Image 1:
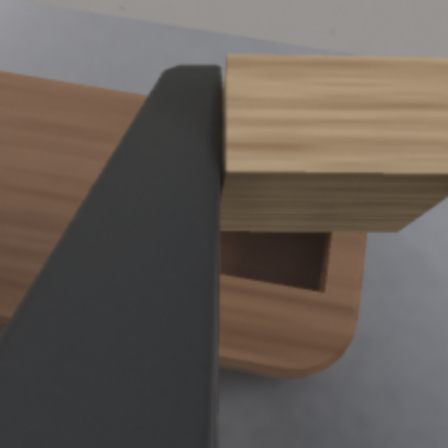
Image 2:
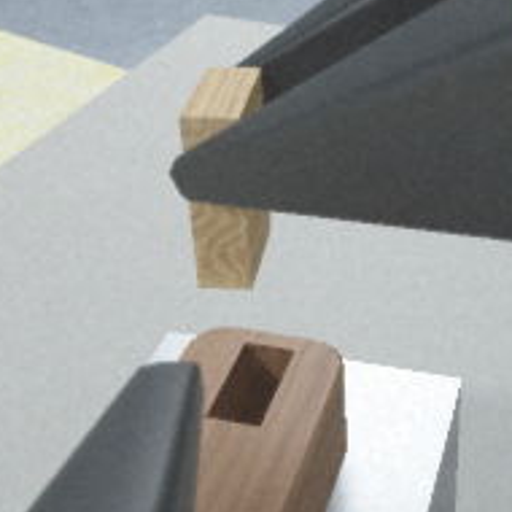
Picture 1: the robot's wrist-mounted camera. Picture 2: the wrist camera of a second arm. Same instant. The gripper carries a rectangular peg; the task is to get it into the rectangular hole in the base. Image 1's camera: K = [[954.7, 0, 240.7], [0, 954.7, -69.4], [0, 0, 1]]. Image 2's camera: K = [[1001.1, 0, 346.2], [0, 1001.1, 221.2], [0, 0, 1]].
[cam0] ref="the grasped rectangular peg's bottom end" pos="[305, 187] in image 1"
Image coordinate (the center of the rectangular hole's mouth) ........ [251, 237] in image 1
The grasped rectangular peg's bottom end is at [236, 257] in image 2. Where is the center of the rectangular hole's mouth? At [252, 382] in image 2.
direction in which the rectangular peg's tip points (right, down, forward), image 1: [-0.05, 0.43, 0.90]
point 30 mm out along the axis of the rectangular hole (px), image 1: [253, 198]
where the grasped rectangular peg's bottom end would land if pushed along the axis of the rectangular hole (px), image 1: [293, 224]
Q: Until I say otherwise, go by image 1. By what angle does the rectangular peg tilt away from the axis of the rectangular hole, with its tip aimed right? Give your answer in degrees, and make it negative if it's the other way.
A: -3
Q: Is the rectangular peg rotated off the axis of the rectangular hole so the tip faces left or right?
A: left
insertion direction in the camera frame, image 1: [0.00, 0.44, 0.90]
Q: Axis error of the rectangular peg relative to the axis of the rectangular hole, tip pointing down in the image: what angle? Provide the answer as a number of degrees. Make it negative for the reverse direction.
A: -1
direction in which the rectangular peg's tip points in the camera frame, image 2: [0.02, 0.85, 0.52]
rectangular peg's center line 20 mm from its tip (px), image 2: [228, 166]
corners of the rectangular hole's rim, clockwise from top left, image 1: [181, 183], [335, 210], [324, 293], [165, 264]
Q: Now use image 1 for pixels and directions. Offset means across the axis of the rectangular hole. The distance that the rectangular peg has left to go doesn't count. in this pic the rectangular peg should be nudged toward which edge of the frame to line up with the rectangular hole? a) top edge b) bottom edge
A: b
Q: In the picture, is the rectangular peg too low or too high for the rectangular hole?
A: It's too high in the picture.
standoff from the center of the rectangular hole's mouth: 27.3 mm
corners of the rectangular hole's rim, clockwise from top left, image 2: [245, 341], [295, 350], [260, 427], [205, 417]
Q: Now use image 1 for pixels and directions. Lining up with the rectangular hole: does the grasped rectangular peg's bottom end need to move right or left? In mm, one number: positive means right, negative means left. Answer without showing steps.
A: -6.2
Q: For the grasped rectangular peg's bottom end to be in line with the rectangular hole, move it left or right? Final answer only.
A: left
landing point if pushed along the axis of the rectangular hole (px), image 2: [248, 361]
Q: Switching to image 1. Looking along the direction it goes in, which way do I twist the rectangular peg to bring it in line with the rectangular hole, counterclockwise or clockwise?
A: Twist it 10° clockwise.
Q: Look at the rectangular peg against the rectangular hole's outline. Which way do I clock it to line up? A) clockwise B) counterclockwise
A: A
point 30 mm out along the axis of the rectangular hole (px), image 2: [238, 265]
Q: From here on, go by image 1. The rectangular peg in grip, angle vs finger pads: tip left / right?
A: left
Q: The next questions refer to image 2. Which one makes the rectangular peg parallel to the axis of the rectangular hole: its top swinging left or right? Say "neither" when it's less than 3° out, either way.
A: neither
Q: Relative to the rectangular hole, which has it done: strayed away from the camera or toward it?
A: away
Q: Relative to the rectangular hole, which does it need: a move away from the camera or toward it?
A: toward
